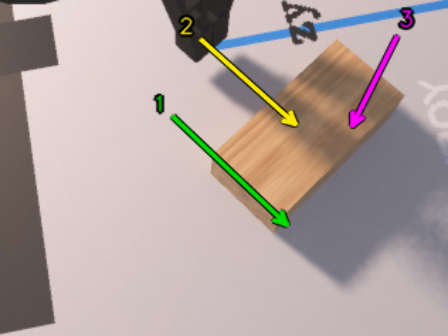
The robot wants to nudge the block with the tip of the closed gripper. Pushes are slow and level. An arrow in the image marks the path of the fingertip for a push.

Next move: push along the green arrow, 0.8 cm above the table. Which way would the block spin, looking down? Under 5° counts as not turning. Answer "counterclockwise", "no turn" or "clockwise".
counterclockwise
